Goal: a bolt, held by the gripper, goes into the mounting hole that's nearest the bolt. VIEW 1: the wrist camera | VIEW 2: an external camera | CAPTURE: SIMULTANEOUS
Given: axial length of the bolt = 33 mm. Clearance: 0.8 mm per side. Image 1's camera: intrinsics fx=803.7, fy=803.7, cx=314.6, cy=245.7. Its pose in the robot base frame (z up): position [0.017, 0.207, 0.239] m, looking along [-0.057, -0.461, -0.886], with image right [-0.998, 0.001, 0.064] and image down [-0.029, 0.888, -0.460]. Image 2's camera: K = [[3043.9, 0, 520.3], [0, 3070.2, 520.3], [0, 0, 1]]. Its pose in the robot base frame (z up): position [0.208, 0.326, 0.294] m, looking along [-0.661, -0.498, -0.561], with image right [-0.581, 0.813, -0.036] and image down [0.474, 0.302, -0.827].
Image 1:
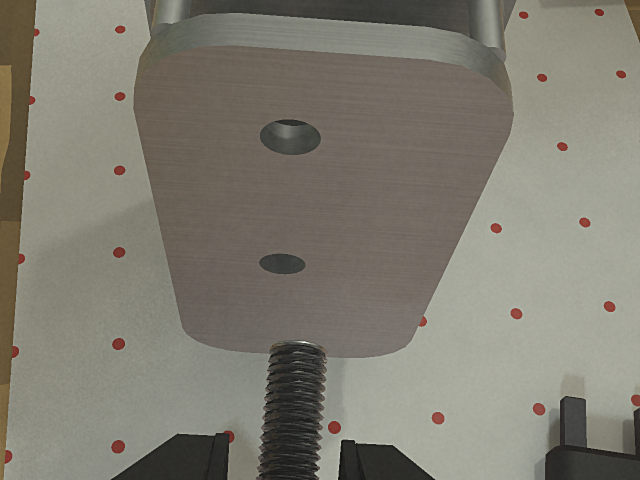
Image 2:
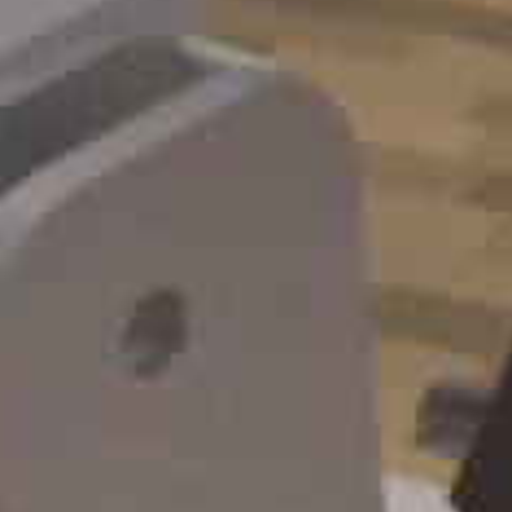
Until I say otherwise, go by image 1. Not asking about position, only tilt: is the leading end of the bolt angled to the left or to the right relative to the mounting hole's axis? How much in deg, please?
2 degrees right

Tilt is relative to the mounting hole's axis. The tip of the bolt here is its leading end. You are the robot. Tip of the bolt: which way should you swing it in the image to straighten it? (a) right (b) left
b

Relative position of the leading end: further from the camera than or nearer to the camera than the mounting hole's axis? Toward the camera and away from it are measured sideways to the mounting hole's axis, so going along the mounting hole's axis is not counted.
Nearer

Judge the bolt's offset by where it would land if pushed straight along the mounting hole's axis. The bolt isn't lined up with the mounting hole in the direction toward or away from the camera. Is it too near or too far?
Too near
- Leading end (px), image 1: (298, 349)
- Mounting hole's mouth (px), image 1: (290, 137)
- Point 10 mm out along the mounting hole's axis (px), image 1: (286, 192)
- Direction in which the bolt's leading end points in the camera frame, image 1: [0.07, -0.89, 0.45]
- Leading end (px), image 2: (437, 410)
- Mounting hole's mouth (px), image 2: (154, 333)
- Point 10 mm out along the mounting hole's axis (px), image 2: (226, 362)
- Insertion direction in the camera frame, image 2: [-0.79, -0.32, 0.52]
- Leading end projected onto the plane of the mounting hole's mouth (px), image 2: (172, 306)
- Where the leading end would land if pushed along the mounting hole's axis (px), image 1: (309, 132)
